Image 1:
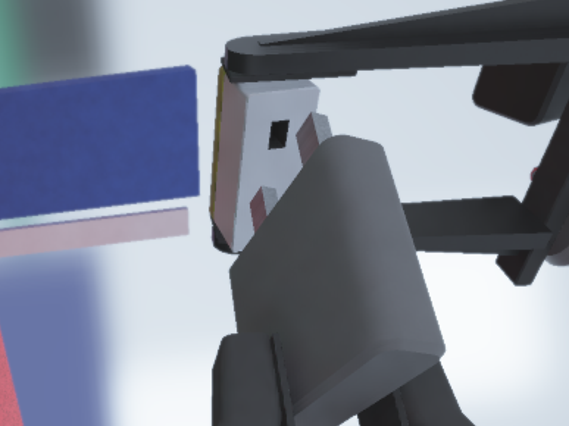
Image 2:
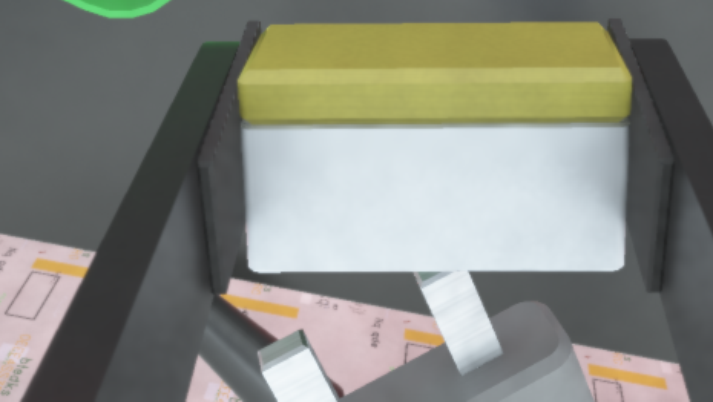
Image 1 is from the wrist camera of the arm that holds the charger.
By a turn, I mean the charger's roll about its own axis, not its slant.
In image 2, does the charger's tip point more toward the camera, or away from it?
toward
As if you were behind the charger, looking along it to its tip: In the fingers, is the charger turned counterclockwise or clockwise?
clockwise
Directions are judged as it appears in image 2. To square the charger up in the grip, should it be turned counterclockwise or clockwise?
clockwise
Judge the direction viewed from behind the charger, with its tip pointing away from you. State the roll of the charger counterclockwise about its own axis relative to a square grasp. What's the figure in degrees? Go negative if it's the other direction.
-16
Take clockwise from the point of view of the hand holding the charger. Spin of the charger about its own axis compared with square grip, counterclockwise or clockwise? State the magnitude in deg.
clockwise, 16°
